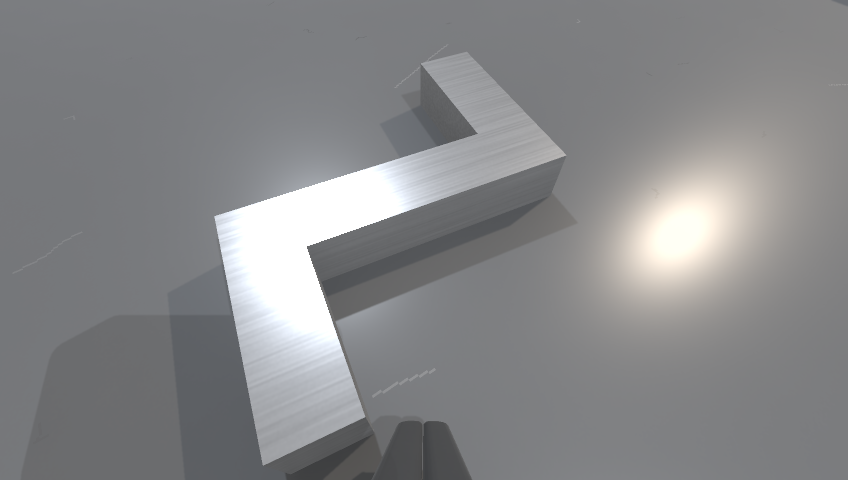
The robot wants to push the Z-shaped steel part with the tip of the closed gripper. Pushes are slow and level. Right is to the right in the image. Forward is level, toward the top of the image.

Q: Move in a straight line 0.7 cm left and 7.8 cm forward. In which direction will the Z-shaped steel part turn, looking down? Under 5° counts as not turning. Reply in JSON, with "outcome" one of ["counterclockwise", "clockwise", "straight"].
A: {"outcome": "straight"}

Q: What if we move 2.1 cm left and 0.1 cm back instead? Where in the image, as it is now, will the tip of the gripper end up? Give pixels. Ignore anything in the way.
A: (327, 437)

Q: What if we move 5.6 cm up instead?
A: (424, 338)
